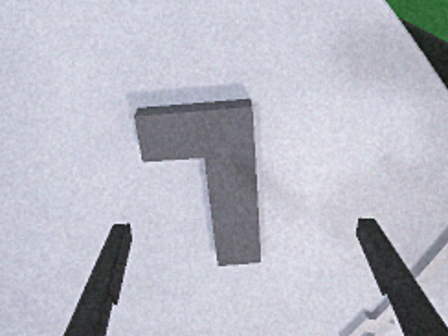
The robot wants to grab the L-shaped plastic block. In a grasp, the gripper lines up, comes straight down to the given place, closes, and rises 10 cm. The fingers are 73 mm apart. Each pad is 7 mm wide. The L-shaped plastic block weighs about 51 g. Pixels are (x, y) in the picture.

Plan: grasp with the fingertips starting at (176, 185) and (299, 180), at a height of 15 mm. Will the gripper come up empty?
Yes.
